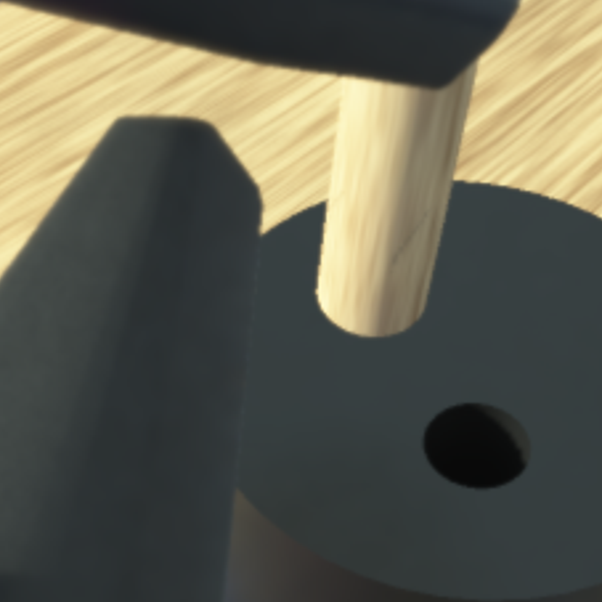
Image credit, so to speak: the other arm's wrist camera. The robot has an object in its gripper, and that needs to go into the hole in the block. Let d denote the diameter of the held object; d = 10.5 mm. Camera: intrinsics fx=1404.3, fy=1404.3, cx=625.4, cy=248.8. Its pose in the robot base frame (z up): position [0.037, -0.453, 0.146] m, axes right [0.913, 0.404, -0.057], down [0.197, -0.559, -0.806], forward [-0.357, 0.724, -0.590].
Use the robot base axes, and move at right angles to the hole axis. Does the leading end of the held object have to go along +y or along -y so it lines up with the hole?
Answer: +y
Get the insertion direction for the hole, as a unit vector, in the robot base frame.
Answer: [-0.28, 0.00, -0.96]
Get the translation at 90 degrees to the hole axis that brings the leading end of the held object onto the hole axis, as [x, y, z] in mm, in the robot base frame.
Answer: [12.1, 3.1, -3.6]
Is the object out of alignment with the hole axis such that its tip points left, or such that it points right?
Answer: Left
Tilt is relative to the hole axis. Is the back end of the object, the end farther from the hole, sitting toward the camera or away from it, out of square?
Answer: Toward the camera
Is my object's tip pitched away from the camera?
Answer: Yes.
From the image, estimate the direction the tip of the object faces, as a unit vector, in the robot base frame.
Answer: [-0.36, 0.09, -0.93]
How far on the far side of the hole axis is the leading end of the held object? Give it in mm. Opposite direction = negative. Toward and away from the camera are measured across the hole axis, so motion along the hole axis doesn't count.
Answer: 2.1
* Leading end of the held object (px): [372, 292]
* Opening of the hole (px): [477, 444]
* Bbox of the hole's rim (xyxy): [423, 403, 530, 488]
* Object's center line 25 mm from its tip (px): [403, 112]
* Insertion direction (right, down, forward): [-0.20, 0.72, 0.67]
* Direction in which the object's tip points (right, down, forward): [-0.24, 0.63, 0.74]
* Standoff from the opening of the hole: 18.0 mm
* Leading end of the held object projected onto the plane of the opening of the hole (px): [358, 411]
